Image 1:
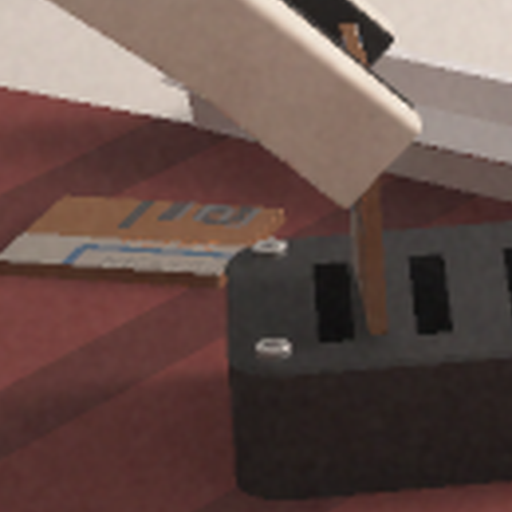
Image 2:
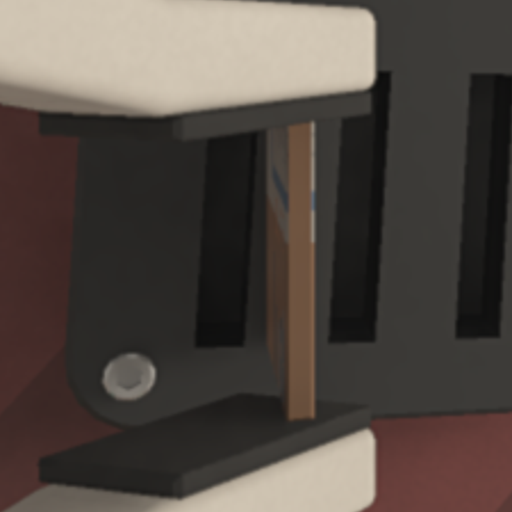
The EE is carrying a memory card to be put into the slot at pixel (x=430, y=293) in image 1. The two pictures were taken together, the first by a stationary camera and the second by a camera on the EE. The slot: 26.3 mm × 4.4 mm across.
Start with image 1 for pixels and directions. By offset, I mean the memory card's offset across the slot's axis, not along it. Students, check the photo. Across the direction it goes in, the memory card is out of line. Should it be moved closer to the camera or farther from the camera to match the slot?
Farther
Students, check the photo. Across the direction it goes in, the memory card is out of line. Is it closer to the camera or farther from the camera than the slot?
Closer
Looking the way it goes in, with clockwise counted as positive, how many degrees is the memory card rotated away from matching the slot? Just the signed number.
-3
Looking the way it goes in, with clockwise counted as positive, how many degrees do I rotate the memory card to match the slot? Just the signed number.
+3
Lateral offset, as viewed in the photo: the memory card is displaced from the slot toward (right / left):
Left
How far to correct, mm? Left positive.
-7 mm
